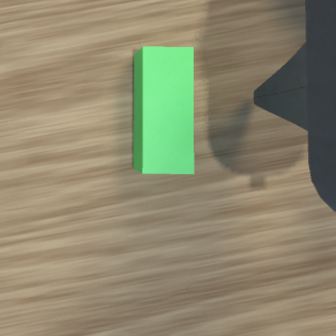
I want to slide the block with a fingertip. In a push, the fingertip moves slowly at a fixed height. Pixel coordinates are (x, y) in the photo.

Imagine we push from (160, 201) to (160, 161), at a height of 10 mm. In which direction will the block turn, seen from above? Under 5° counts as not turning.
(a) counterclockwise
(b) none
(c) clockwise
b
